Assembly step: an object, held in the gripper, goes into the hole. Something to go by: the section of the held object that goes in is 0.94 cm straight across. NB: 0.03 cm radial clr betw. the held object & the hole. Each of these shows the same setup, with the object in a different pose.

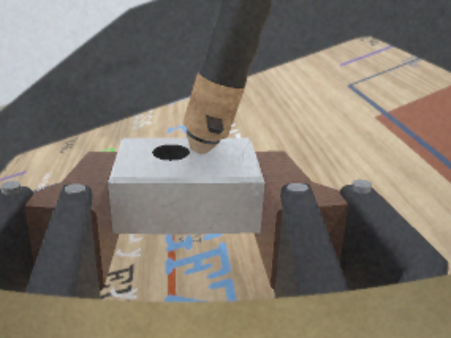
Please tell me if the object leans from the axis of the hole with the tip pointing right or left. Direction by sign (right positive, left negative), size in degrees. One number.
-16
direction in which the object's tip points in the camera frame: [-0.28, 0.92, 0.27]

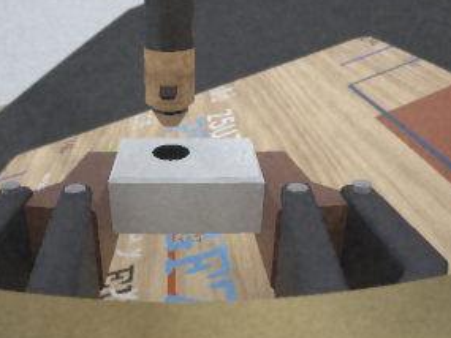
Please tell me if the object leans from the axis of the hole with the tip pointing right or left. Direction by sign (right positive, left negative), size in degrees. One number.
0
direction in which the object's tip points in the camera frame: [0.00, 0.96, 0.28]

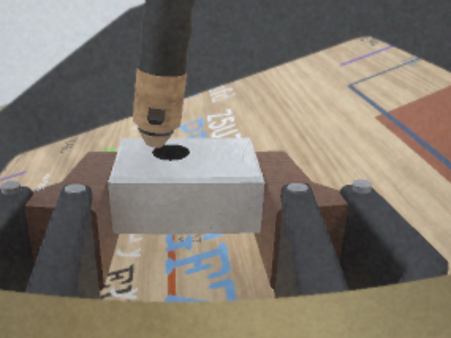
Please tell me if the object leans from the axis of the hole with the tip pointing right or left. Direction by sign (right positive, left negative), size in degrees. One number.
-7
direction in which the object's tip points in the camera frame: [-0.12, 0.95, 0.28]

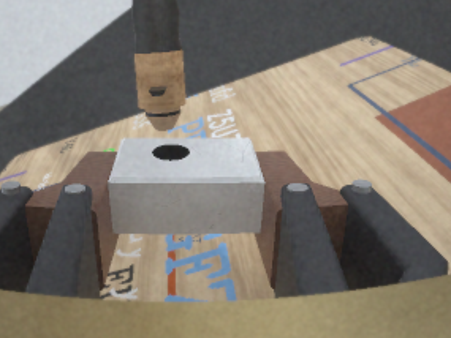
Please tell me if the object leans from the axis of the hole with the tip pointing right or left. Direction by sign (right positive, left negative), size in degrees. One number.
4
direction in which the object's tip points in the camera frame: [0.07, 0.99, 0.12]

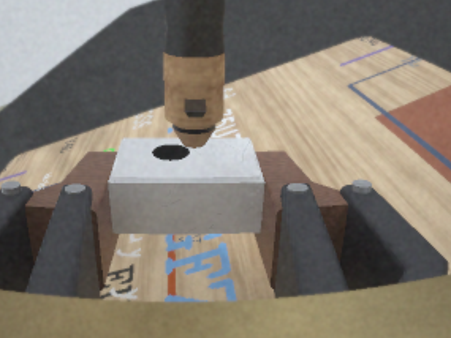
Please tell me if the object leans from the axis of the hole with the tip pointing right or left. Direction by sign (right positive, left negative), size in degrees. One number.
0
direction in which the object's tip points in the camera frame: [-0.01, 0.96, 0.27]
